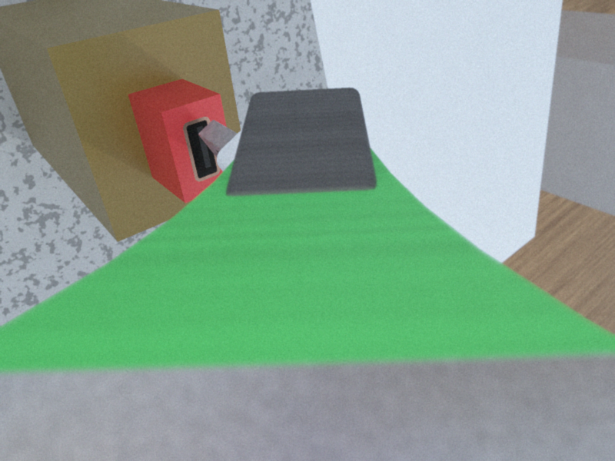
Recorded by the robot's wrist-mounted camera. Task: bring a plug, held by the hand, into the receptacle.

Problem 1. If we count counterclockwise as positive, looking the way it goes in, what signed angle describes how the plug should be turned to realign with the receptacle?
-26.0°
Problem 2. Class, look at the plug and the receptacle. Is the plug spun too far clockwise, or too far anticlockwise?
anticlockwise
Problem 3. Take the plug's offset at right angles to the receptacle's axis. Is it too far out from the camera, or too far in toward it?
Too far out from the camera, 0.7 mm.
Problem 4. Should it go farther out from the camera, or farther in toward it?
Farther in toward the camera, 0.7 mm.
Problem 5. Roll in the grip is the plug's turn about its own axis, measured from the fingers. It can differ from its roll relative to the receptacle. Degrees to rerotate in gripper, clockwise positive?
+26.0°
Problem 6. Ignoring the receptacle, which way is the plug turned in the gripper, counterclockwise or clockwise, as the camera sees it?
It's turned counterclockwise in the gripper.
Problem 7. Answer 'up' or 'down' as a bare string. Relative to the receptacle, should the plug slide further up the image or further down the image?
down
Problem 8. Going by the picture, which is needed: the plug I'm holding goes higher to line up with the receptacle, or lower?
lower
